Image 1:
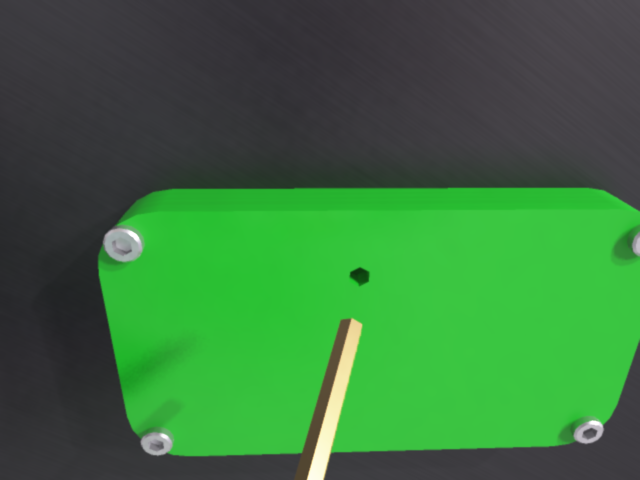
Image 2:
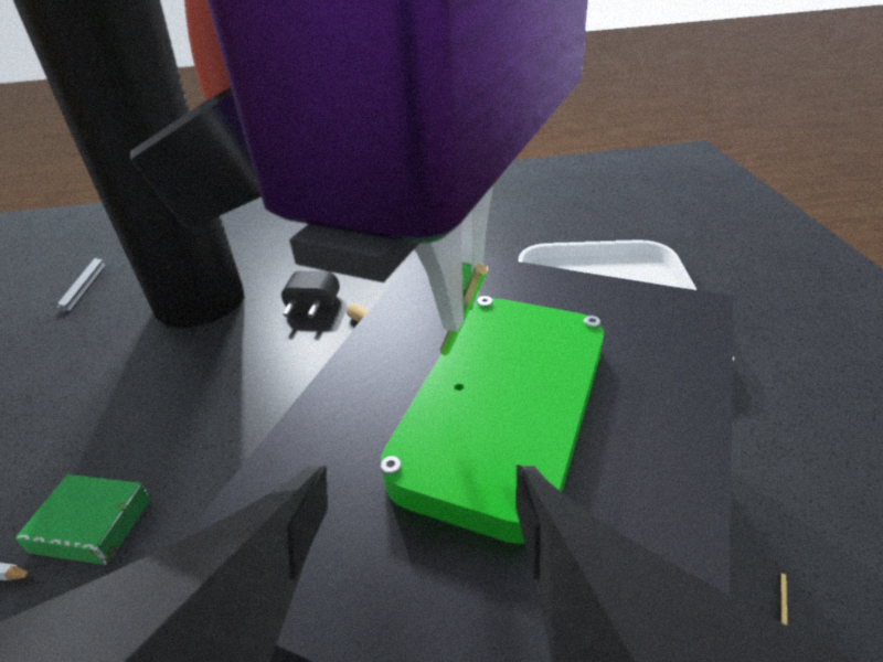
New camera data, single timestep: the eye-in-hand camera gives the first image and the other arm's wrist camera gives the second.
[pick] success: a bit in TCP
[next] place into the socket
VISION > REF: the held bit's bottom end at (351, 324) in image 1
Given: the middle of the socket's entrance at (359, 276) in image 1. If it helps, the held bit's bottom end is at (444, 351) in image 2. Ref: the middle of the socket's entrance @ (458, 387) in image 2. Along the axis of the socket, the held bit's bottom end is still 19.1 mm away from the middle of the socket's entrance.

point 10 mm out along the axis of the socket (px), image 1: (366, 307)
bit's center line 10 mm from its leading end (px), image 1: (334, 386)
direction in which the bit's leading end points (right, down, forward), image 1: [0.26, -0.71, 0.65]
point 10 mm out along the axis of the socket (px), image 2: (457, 366)
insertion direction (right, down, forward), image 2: [0.06, 0.78, 0.63]
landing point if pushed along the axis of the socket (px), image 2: (447, 391)
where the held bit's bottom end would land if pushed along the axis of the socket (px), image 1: (340, 262)

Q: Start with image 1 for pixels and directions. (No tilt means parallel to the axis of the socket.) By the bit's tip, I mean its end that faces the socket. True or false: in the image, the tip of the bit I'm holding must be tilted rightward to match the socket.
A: False

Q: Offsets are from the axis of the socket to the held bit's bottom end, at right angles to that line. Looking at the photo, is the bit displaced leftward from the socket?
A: Yes

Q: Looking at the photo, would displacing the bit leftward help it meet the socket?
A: No

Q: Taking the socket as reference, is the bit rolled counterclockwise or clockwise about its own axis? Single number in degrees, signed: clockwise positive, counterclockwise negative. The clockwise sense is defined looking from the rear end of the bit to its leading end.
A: 1.8

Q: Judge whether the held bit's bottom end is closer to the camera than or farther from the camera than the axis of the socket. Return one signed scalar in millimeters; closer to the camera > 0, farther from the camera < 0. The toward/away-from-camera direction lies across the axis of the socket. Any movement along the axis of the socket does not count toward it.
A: 3.8

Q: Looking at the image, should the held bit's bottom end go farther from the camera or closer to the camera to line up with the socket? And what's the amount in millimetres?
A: 3.8 mm farther

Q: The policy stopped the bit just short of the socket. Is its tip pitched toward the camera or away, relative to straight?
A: Its tip is pitched toward the camera.

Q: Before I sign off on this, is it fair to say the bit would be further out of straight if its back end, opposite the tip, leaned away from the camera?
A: Yes

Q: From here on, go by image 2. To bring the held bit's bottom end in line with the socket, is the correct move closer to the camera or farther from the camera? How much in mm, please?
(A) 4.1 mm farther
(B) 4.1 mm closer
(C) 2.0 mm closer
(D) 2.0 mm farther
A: D

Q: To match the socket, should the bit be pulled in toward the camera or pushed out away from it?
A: Pushed out
